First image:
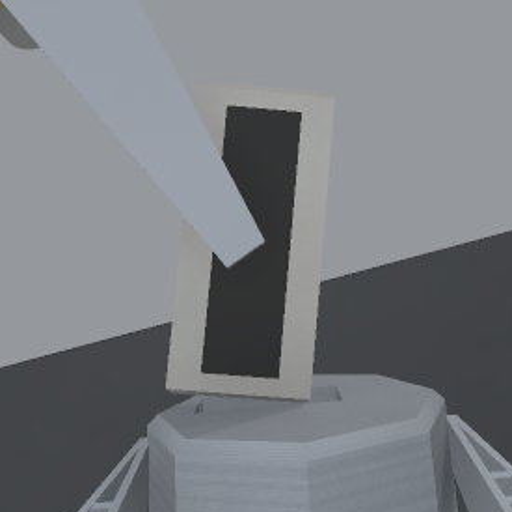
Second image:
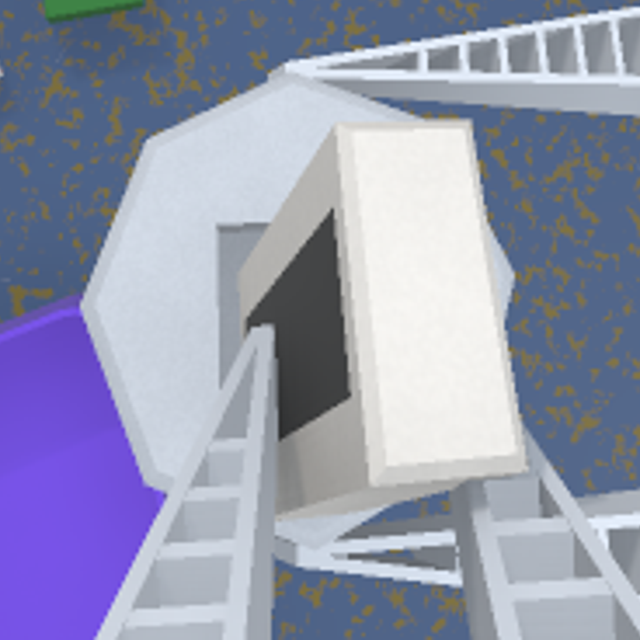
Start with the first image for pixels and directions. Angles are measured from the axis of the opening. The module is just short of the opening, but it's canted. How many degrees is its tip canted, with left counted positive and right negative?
+8.5°
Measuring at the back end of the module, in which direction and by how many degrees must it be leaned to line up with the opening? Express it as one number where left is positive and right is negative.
+8.5°
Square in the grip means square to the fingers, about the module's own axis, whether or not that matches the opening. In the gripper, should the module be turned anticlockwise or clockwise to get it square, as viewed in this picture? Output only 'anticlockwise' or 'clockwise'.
clockwise
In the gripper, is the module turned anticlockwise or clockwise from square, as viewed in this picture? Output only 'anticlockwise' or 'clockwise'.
anticlockwise
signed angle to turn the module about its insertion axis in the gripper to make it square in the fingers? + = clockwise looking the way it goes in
+2.1°
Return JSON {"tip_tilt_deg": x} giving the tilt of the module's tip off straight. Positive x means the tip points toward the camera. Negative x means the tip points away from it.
{"tip_tilt_deg": -8.0}
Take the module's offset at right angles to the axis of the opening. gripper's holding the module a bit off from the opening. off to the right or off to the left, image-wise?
to the left
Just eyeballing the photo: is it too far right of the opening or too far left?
It's too far left.
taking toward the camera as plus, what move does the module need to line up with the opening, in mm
-2.0 mm
